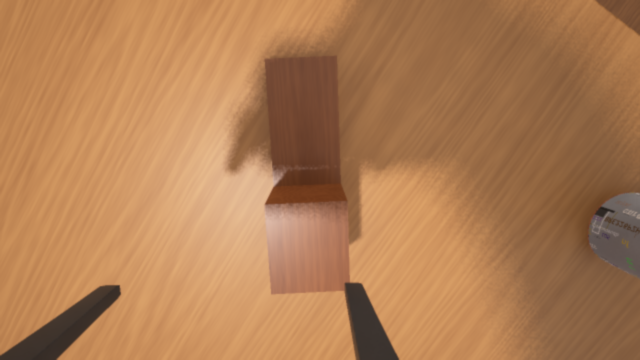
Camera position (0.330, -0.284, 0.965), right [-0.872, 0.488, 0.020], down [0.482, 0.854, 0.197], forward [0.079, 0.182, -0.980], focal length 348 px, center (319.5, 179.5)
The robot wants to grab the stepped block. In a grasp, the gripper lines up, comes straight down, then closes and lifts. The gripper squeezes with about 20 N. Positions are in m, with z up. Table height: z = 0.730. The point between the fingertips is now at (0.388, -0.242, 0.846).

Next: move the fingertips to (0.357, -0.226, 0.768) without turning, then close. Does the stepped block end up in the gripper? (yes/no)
yes

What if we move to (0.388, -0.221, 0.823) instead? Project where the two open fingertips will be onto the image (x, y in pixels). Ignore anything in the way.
(176, 300) and (361, 298)

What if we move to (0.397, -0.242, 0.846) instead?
(101, 300) and (324, 298)

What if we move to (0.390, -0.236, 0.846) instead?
(126, 304) and (348, 301)

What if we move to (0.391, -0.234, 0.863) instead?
(96, 340) and (351, 337)

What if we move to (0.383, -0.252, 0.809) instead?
(160, 227) and (337, 225)

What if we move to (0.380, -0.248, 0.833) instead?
(145, 254) and (352, 252)

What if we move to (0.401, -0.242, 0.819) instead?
(128, 273) and (314, 271)
